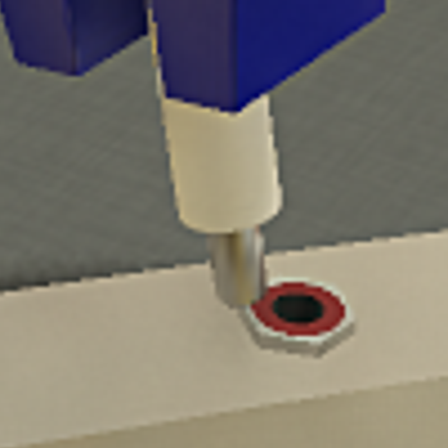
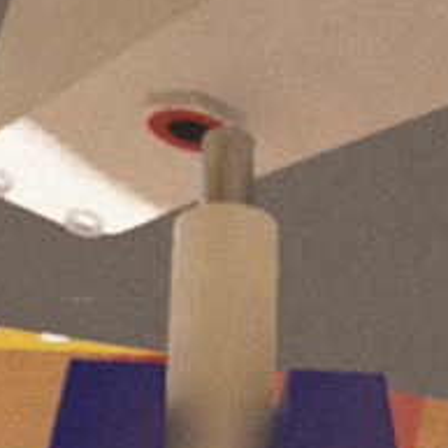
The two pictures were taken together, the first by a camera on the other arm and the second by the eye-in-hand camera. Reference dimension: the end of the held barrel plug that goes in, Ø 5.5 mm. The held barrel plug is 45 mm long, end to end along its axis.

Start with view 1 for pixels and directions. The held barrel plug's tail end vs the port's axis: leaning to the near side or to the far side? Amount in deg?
2° to the far side
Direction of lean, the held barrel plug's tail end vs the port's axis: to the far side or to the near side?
far side
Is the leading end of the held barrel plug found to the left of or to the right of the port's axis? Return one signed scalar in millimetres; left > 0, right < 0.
6
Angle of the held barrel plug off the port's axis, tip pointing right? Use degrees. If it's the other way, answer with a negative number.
11
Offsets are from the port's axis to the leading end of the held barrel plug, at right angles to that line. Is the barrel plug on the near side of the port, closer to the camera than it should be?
Yes
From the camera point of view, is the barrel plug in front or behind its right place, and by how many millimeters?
In front, 1 mm
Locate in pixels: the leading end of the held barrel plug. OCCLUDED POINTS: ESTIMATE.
(242,297)
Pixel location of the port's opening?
(298,308)
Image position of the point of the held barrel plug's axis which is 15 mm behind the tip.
(224,172)
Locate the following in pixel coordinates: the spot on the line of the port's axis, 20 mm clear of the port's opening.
(315,144)
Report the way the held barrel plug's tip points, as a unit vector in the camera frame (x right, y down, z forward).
[0.09, 0.77, 0.63]
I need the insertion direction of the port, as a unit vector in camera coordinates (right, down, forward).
[-0.10, 0.75, 0.66]
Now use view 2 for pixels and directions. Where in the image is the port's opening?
(191,131)
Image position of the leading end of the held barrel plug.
(228,134)
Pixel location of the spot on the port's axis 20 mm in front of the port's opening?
(149,300)
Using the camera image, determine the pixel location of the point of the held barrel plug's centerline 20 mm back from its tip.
(223,309)
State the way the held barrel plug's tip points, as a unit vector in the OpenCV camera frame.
[0.04, -0.94, 0.34]
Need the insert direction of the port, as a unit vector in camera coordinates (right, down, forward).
[0.22, -0.94, 0.26]
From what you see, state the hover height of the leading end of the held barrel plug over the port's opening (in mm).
2
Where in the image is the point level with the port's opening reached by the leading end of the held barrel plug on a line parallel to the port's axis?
(231,122)
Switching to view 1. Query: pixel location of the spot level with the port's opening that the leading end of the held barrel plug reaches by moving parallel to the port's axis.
(241,309)
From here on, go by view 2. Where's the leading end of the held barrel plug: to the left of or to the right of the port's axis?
right
